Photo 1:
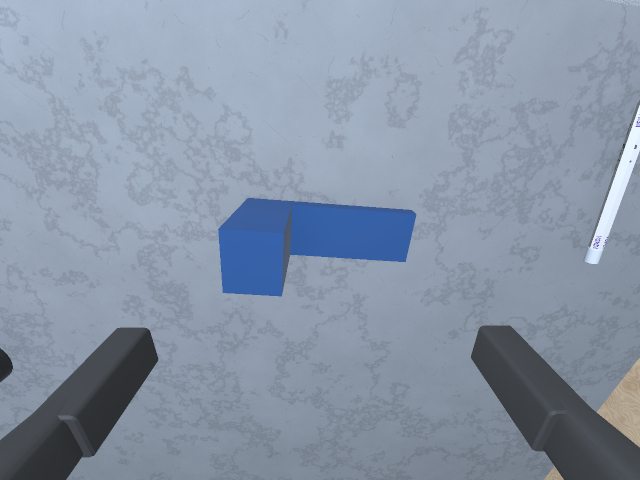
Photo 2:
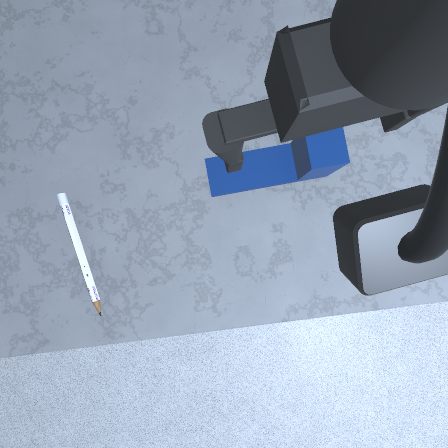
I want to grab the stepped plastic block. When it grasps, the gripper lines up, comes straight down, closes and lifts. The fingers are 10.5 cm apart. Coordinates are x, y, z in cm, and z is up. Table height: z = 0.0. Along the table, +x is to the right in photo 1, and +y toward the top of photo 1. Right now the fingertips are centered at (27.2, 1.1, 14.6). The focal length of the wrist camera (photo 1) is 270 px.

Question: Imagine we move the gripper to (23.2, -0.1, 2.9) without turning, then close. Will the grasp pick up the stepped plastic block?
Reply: Yes

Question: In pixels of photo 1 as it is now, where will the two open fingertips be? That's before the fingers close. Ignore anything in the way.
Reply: (190, 239) and (332, 239)

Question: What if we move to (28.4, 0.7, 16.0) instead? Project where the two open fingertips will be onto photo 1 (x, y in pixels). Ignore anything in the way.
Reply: (170, 392) and (537, 389)

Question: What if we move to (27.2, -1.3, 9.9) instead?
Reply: (215, 313) and (415, 312)

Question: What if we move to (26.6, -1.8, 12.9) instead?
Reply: (178, 367) and (424, 365)

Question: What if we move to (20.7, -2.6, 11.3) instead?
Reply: (74, 355) and (291, 353)

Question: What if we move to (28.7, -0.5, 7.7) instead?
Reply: (252, 277) and (431, 277)

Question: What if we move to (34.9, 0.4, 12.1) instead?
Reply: (373, 310) and (616, 309)
